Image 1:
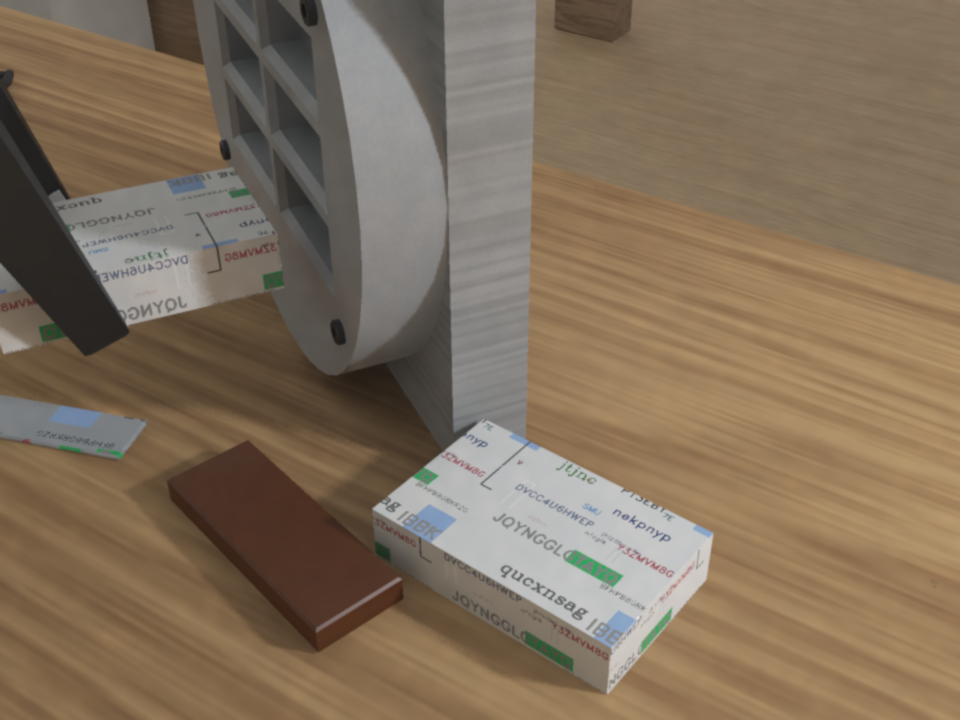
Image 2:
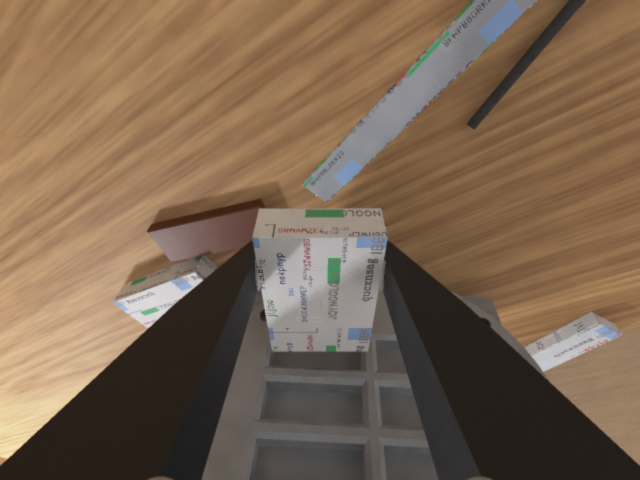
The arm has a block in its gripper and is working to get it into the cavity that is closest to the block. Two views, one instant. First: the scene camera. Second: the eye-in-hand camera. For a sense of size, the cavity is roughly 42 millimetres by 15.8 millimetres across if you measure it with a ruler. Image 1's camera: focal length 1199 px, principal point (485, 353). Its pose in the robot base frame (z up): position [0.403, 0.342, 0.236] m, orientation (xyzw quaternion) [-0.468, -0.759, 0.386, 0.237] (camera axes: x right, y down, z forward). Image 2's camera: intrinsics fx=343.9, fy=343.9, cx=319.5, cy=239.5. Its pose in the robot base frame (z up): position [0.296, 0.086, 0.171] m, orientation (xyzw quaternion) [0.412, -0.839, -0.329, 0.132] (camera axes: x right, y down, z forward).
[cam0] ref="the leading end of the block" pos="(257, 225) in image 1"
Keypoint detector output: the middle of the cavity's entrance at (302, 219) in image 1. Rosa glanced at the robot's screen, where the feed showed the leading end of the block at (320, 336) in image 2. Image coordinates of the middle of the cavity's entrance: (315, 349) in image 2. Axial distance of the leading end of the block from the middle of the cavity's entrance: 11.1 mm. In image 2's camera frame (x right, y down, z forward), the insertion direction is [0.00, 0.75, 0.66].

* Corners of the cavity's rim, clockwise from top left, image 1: (275, 156), (326, 230), (331, 287), (281, 209)
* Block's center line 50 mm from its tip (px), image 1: (52, 269)
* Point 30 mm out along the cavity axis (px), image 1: (184, 245)
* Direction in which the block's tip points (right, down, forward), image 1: [0.91, -0.25, 0.33]
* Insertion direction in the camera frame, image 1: [0.91, -0.25, 0.33]
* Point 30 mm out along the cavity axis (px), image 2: (315, 310)
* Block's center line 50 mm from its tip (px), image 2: (319, 255)
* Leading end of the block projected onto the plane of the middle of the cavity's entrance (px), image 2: (320, 349)
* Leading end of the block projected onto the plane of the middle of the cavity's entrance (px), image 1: (300, 216)

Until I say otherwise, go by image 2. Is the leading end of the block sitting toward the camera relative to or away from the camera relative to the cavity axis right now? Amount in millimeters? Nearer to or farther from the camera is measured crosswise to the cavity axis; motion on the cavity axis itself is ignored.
Toward, 0.1 mm

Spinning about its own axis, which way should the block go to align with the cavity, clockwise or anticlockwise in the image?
It should go clockwise.

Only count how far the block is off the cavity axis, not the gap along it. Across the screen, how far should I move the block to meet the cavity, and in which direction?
1.9 mm to the left

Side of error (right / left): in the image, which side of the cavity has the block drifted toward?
Right

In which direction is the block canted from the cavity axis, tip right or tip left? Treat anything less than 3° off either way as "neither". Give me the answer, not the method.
neither
